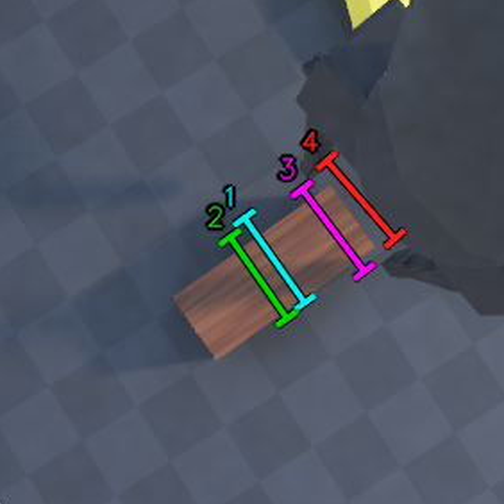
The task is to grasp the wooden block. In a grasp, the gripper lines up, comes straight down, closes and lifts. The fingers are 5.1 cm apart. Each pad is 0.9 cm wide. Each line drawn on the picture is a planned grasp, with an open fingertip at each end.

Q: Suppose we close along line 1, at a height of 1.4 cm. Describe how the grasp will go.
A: It's held firmly, and lifts cleanly.
